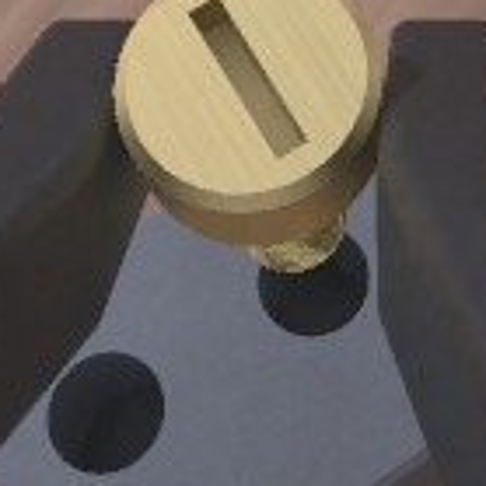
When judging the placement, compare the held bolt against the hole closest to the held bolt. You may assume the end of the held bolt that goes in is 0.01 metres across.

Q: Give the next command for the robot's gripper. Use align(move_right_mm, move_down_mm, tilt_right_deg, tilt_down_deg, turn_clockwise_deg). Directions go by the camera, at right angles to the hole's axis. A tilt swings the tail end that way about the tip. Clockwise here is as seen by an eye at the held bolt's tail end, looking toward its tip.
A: align(0.1, 0.1, 0, 0, 0)
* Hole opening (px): [313, 279]
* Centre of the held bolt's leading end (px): [293, 219]
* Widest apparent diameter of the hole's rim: 116 px
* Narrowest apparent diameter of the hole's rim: 109 px
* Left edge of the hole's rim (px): [257, 279]
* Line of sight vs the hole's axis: 14.9 degrees

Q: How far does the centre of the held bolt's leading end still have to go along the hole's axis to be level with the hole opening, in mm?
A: Unclear when looking along the axis: probably 5 to 23 mm. A side view would help.
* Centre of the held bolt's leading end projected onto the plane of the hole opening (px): [312, 278]
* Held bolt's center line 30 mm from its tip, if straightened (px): [255, 104]
